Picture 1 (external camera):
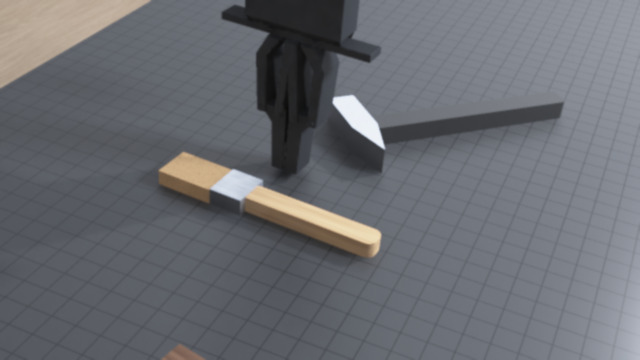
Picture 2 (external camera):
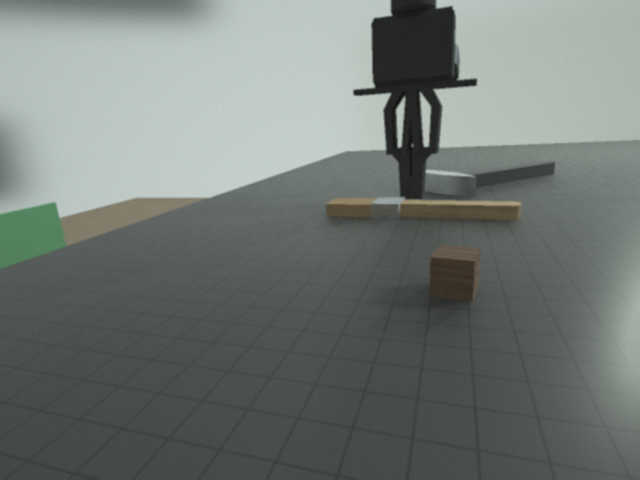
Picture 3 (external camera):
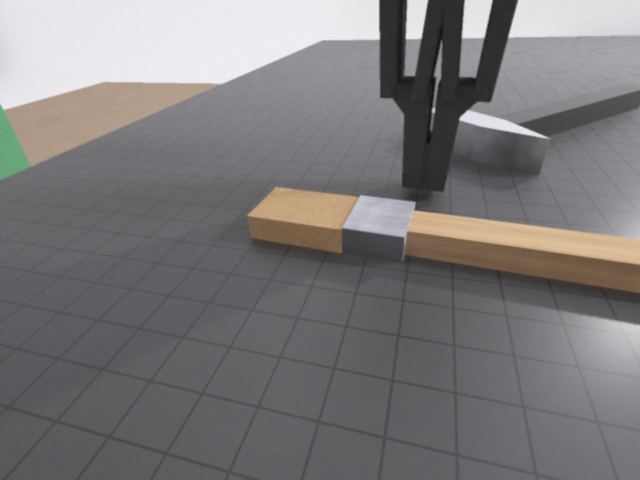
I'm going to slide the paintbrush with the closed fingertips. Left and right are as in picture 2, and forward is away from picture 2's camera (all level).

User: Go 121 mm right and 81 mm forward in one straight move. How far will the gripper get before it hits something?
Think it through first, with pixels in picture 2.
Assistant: Path of the gripper's tip: (412, 197) to (494, 180)
Height above the table: 5 mm to 5 mm
After 45 mm, a finger hits the hammer at (452, 175).
Answer: About 45 mm
